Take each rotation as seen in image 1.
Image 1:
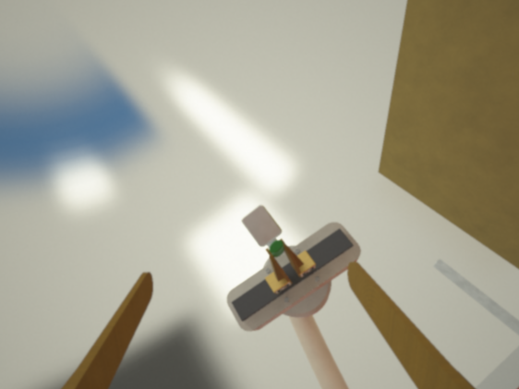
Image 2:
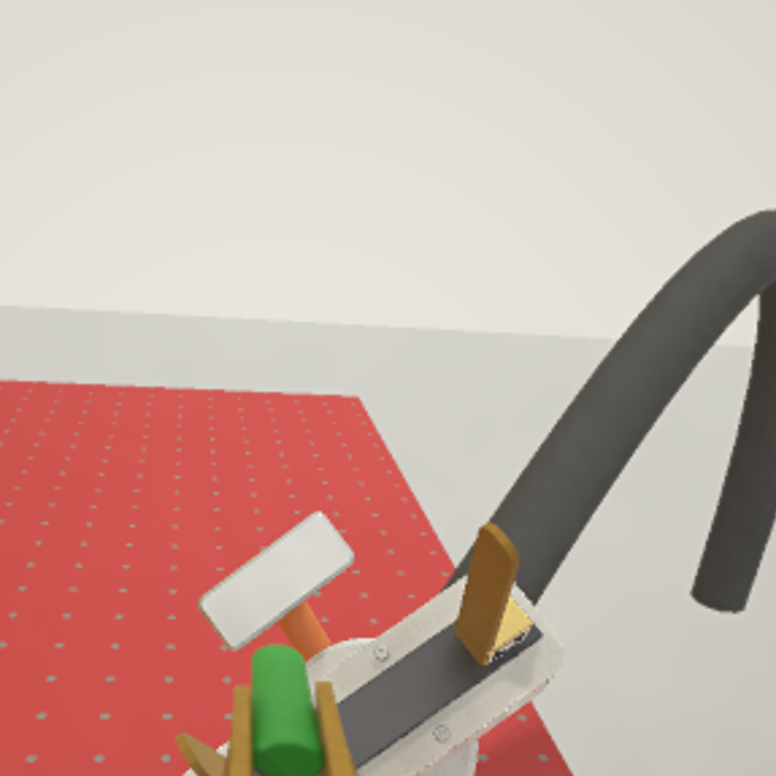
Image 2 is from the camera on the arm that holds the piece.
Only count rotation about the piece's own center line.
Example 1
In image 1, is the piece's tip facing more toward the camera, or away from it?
toward
